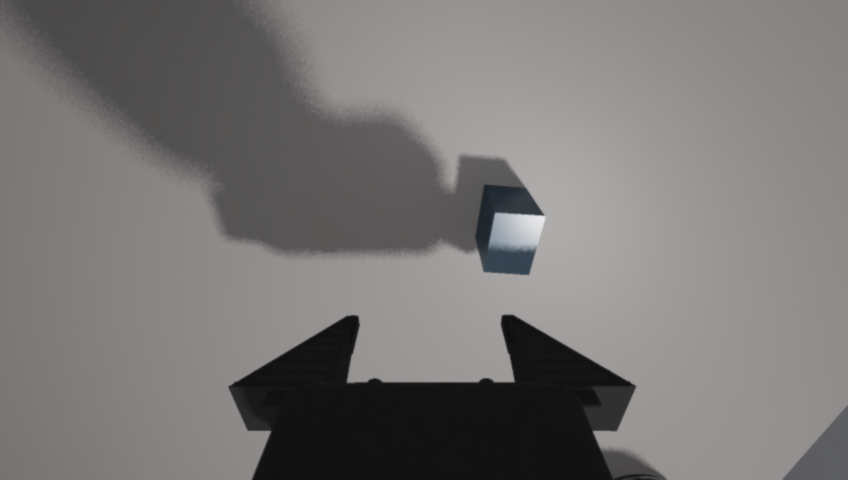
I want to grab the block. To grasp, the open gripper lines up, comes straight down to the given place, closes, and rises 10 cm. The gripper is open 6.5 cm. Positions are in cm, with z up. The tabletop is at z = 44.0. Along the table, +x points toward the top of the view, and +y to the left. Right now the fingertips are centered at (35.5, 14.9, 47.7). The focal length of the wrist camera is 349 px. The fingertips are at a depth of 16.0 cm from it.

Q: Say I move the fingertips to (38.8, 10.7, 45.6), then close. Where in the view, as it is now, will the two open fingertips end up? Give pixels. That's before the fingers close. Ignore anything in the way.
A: (452, 235) and (592, 234)

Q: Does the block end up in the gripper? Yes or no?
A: Yes

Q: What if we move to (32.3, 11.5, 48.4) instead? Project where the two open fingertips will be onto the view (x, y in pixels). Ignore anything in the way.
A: (432, 379) and (566, 379)
